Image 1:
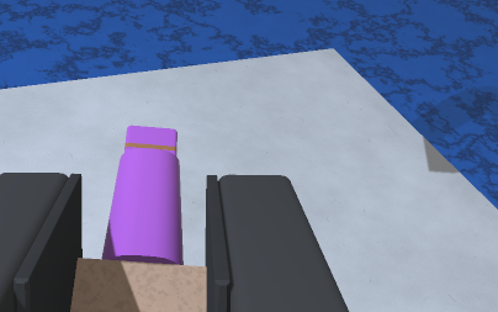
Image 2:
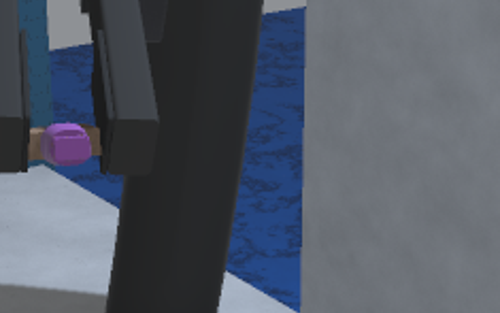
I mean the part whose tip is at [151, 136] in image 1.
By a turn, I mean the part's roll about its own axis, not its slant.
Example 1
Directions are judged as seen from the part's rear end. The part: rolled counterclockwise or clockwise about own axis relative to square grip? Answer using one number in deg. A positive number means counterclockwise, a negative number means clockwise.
-6
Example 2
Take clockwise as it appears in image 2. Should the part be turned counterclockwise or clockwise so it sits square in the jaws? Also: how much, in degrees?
Clockwise, 6 deg
